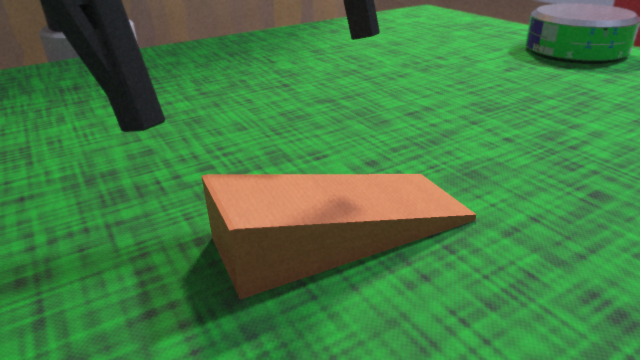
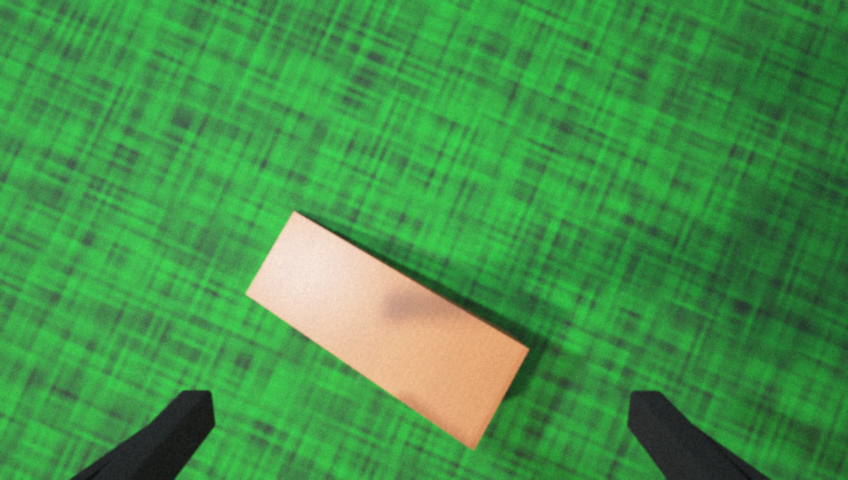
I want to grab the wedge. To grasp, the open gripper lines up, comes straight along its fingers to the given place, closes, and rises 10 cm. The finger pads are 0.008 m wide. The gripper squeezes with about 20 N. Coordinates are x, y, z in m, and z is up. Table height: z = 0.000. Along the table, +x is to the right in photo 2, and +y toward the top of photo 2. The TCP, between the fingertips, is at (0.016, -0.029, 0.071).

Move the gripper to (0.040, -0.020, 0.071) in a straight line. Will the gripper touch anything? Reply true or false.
false
